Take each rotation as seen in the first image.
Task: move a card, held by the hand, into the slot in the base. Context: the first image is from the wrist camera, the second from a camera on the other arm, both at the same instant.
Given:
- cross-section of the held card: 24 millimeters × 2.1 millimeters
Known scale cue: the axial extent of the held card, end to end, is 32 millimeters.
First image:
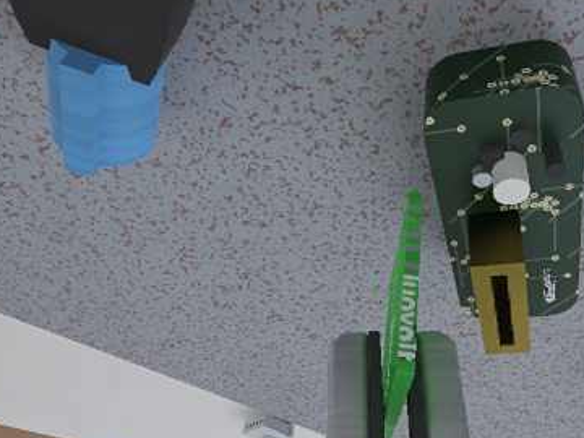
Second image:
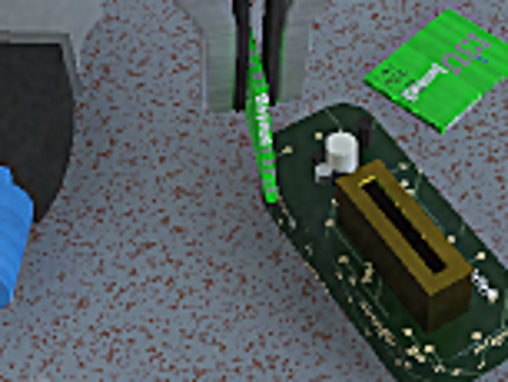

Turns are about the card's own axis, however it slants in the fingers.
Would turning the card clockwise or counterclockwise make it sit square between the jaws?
Counterclockwise
